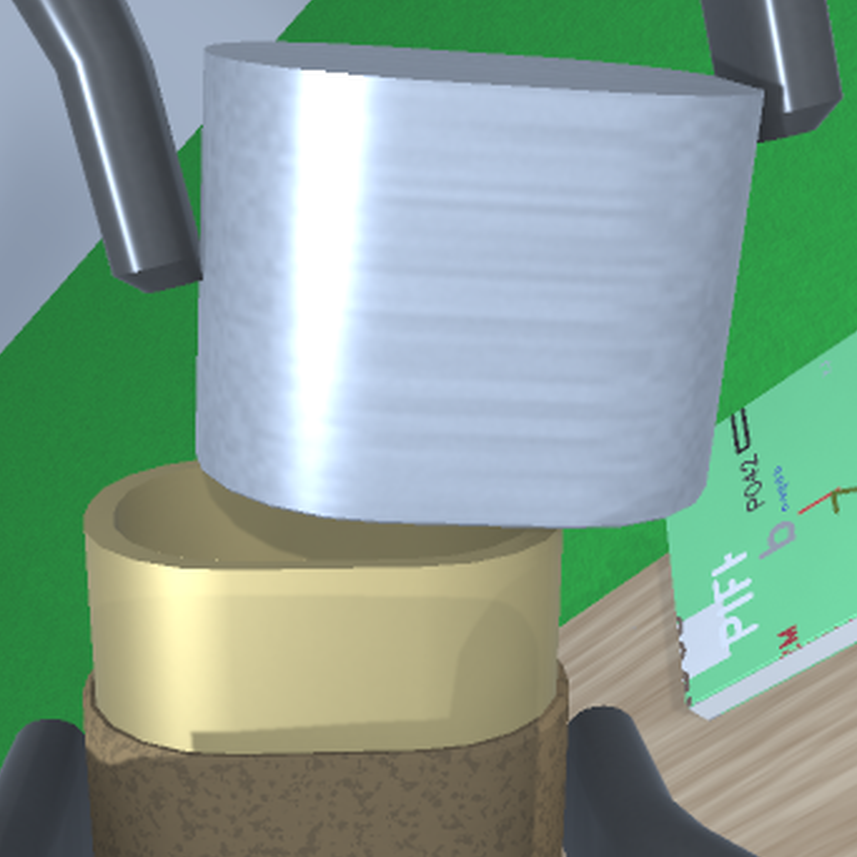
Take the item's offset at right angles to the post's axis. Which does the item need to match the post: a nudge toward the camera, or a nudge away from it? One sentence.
It needs a nudge toward the camera.
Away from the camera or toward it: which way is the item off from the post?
away
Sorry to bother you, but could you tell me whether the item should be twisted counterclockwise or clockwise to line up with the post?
Clockwise
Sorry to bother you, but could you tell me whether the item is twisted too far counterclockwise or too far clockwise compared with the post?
Counterclockwise
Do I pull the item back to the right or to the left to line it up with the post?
left
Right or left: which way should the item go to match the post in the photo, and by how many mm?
Left, 11 mm
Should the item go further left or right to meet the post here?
left
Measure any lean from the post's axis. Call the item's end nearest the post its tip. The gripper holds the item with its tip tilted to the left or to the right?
The tip is tilted to the left.
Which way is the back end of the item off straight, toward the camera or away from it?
Toward the camera, by 2°.
